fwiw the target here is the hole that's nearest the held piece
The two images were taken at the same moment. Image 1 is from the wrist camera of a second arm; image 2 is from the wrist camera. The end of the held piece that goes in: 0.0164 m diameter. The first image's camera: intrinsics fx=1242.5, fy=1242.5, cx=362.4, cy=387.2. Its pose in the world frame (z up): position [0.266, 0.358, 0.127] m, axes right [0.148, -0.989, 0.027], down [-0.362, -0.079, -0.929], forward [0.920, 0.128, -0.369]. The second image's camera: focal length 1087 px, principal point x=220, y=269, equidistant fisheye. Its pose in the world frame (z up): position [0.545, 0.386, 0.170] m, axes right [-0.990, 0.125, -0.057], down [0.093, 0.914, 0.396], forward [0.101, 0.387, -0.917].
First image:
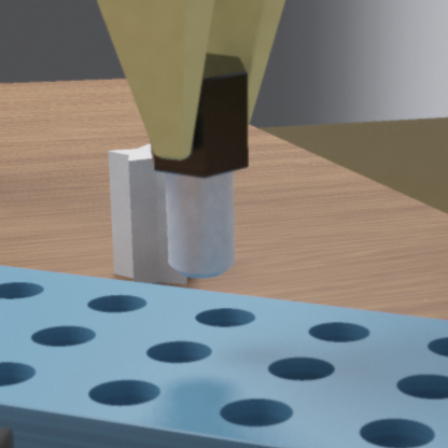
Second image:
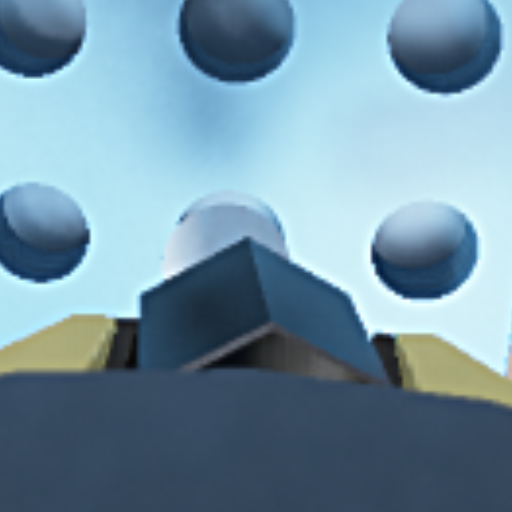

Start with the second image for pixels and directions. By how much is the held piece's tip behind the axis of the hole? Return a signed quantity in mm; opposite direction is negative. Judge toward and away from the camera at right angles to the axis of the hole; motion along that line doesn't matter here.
-7.1
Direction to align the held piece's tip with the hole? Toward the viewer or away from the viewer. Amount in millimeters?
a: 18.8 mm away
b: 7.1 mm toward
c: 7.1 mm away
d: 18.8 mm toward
c
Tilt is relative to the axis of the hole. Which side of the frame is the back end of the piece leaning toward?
Right
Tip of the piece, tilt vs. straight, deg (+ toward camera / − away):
-3.5°
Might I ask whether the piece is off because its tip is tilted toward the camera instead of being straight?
No
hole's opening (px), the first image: x=179, y=351
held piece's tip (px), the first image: x=201, y=268
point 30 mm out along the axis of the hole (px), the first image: x=175, y=239
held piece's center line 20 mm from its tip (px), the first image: x=199, y=192
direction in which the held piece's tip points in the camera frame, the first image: [-0.04, 0.87, 0.49]
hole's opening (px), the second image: x=229, y=242
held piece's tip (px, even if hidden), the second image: x=224, y=258
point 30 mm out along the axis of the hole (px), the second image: x=218, y=328
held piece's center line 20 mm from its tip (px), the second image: x=236, y=317
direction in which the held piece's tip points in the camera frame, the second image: [-0.07, -0.35, 0.93]
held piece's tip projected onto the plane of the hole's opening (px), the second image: x=232, y=199
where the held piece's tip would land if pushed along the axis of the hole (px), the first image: x=203, y=355
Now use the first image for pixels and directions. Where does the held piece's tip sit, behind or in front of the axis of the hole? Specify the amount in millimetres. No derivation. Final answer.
3.3 mm in front
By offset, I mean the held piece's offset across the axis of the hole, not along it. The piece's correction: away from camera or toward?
Away from the camera.
